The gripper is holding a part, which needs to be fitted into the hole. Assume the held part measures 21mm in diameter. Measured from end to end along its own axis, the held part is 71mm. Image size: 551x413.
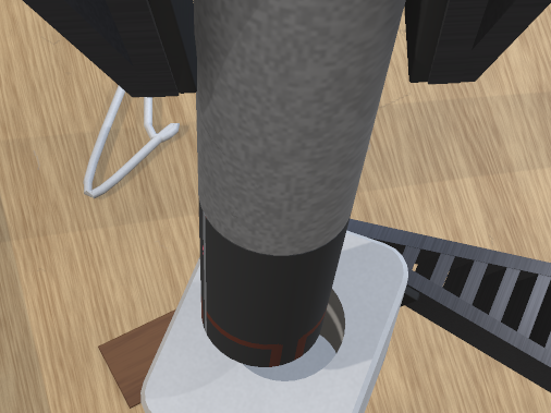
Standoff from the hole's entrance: 6.7 mm
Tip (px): [262, 314]

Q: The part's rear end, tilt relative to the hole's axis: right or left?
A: Right
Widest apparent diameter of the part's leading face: 121 px
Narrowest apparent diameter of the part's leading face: 103 px
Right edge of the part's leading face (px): [321, 308]

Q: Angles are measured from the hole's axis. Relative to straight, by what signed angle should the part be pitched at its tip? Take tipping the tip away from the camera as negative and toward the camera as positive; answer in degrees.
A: -10.7°

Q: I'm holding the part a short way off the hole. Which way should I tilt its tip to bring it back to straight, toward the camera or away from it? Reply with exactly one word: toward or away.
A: away
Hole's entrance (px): [285, 323]
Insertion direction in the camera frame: [0.03, 0.23, 0.97]
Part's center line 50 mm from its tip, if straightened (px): [226, 158]
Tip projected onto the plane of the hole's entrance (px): [265, 326]
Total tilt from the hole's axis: 14.4 degrees
